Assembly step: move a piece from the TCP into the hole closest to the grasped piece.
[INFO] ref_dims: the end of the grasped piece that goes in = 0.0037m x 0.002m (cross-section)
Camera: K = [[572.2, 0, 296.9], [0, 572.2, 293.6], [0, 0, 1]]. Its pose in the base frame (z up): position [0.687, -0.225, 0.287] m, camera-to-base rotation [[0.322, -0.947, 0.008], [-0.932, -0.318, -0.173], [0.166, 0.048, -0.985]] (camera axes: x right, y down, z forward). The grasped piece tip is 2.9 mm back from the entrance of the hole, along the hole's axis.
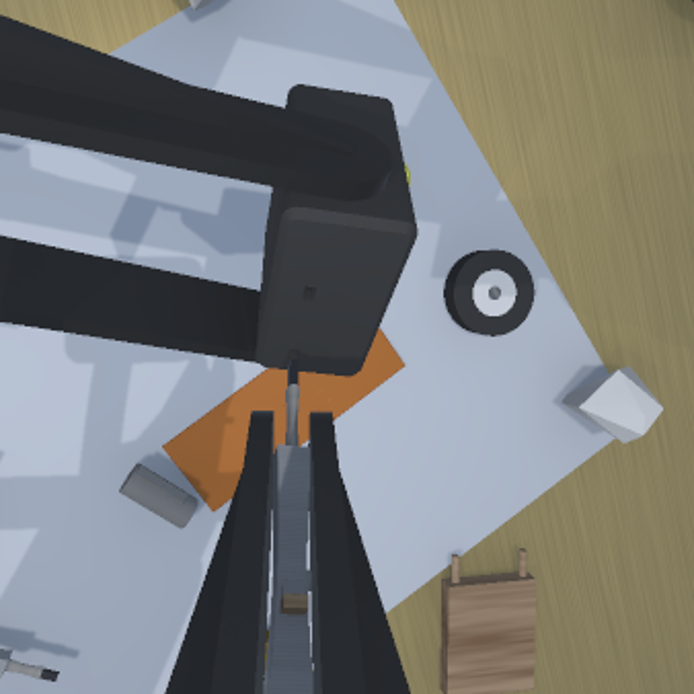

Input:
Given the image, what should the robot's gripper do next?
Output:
It's lined up and straight, so guide it straight in.
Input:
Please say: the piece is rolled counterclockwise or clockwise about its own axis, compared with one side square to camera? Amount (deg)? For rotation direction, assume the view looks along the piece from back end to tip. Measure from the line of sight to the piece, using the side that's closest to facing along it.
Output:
Unclear from this view: probably between 33° clockwise and 18° counterclockwise. I'd look again from closer, or from another side.
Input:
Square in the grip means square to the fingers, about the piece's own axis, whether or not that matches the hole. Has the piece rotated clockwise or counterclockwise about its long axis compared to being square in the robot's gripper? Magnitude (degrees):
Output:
Unclear from this view: somewhere between 39° clockwise and 13° counterclockwise. A closer look or another angle would help.
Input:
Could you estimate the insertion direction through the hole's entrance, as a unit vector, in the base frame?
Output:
[0.70, 0.10, -0.71]
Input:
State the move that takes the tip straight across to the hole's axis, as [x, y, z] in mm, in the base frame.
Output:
[-0.1, 0.0, -0.1]
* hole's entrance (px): x=293, y=354
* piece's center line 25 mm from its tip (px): x=291, y=463
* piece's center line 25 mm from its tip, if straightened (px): x=290, y=463
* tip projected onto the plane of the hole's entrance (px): x=293, y=354
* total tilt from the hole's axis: 0°
